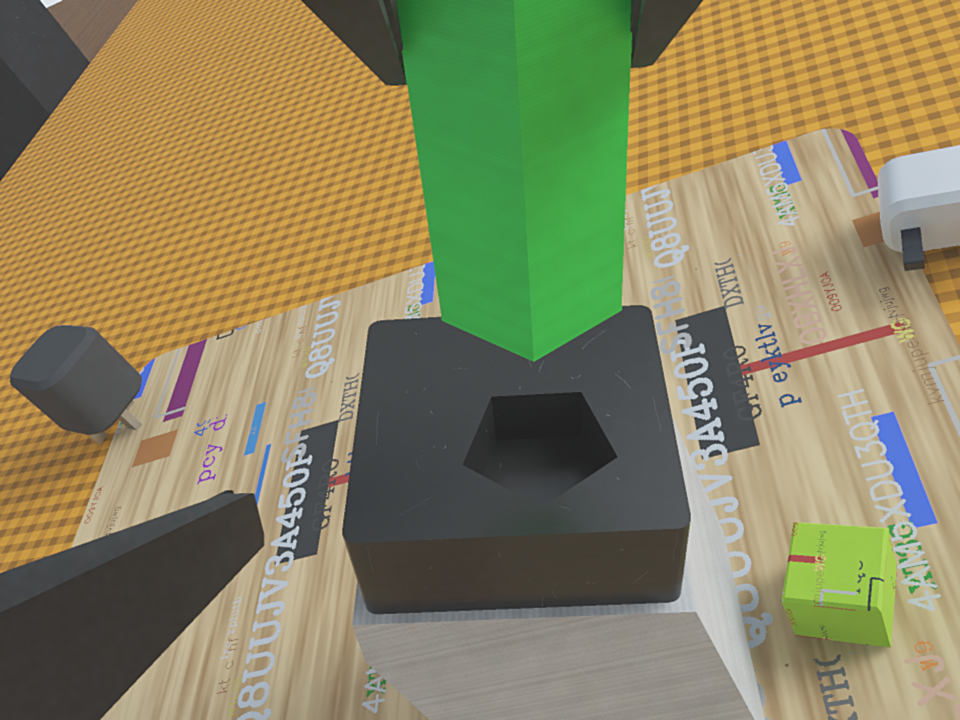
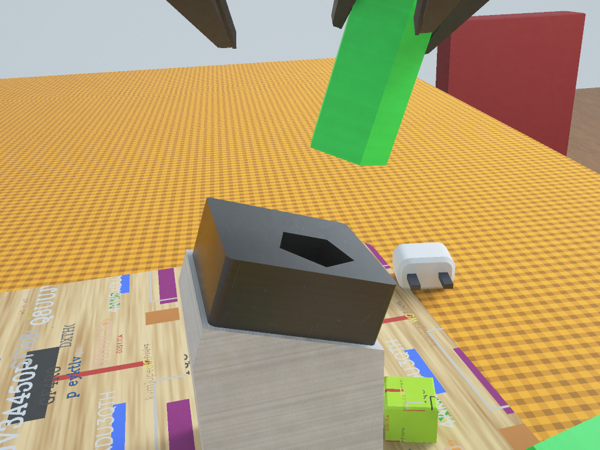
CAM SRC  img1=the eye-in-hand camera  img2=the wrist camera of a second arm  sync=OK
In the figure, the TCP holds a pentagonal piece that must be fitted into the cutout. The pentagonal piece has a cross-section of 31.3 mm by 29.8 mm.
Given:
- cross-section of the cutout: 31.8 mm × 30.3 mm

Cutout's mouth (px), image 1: [538, 441]
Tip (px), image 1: [530, 296]
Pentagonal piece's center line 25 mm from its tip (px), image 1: [523, 177]
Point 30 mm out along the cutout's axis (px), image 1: [532, 337]
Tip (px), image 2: [344, 153]
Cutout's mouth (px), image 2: [314, 249]
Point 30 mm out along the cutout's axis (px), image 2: [336, 178]
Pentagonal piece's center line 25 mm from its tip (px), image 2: [365, 88]
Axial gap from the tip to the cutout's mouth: 40.2 mm
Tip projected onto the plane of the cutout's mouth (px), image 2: [314, 249]
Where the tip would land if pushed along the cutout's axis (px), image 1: [538, 441]
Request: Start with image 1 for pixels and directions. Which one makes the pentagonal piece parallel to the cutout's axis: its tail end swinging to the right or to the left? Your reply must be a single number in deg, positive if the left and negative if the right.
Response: 0.1
